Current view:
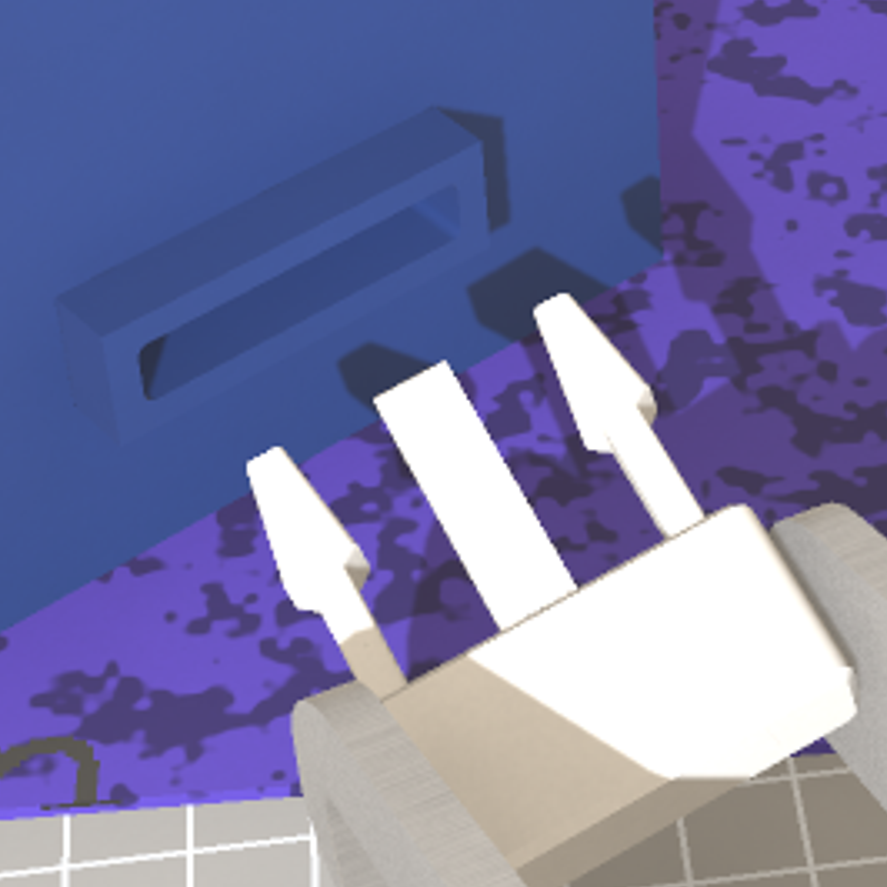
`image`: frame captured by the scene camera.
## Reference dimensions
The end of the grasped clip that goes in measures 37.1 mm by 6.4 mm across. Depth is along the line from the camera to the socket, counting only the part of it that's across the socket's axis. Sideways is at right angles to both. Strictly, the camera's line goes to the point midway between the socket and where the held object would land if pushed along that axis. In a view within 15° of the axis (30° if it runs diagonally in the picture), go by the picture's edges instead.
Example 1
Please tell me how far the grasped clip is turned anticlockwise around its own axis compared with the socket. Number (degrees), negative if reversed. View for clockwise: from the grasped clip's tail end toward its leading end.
17.2

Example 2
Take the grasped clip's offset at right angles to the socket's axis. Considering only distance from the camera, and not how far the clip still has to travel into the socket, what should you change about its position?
Move it farther from the camera

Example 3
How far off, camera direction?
4 mm too close to the camera.

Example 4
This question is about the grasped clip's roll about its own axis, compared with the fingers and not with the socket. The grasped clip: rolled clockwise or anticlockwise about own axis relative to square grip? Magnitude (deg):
anticlockwise, 17.2 degrees

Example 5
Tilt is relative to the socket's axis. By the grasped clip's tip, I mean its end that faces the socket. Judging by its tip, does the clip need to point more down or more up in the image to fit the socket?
down

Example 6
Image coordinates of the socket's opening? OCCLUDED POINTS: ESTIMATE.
(305, 290)

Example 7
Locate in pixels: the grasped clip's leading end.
(415, 393)

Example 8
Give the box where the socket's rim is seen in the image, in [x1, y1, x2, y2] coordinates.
[136, 181, 461, 405]

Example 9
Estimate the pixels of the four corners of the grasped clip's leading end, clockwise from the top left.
(244, 464), (567, 290), (581, 325), (263, 497)

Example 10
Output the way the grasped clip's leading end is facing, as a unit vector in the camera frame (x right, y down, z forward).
[-0.49, -0.68, 0.55]

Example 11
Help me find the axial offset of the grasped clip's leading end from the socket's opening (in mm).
22 mm

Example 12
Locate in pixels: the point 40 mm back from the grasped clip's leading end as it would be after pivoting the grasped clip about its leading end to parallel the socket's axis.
(697, 620)

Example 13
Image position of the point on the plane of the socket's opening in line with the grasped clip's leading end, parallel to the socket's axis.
(278, 282)
